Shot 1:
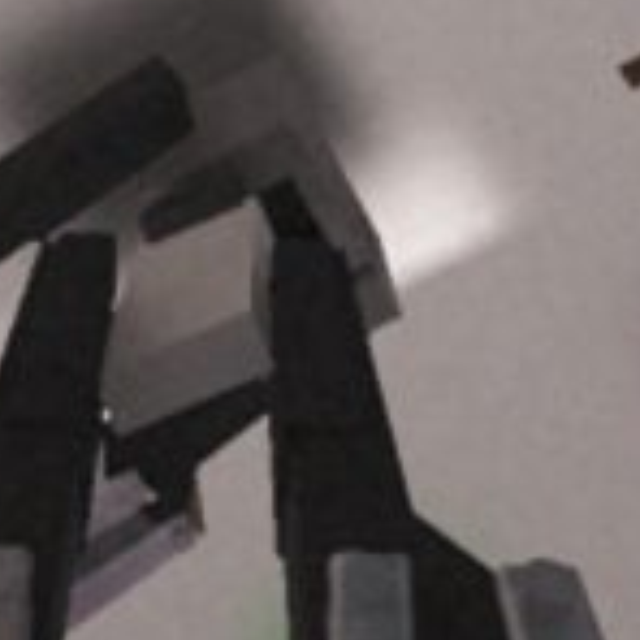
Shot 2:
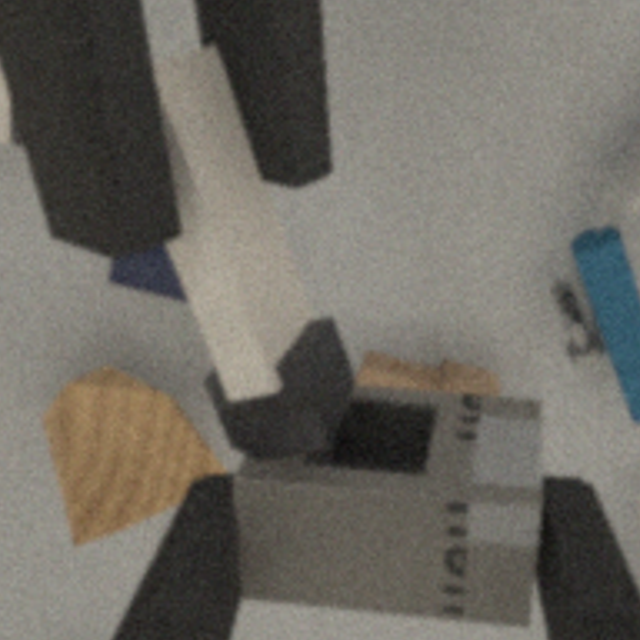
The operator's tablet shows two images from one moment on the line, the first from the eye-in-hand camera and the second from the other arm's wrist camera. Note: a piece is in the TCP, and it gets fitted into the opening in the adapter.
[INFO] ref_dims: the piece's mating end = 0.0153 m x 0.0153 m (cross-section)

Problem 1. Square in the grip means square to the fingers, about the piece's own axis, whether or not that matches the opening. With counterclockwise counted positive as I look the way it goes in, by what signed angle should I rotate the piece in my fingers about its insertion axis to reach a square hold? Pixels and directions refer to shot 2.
-26°
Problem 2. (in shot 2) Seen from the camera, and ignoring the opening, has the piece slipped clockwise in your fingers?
No
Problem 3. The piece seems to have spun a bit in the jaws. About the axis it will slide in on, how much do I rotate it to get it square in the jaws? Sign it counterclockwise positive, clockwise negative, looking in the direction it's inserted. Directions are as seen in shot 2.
-26°
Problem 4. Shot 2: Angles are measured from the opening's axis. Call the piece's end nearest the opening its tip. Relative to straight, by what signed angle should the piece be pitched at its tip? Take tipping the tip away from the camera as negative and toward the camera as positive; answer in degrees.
-9°
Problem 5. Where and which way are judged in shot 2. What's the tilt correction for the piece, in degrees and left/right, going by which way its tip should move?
17° left
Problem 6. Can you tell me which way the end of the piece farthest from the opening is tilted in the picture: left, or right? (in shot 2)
Left
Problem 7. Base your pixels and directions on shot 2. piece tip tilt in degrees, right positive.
17
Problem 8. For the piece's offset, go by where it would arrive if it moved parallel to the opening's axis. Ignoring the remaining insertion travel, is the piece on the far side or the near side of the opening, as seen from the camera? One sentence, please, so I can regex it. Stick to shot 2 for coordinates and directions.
It is on the near side.
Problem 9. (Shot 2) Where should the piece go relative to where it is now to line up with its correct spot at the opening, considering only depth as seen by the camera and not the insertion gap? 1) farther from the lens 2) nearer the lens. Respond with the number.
1
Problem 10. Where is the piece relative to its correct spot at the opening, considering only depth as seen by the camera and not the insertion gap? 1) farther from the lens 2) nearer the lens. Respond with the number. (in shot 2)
2
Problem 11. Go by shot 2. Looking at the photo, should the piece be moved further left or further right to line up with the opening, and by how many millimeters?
Further right, 10.9 mm
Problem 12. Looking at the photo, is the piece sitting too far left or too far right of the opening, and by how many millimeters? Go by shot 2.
Too far left, 10.9 mm
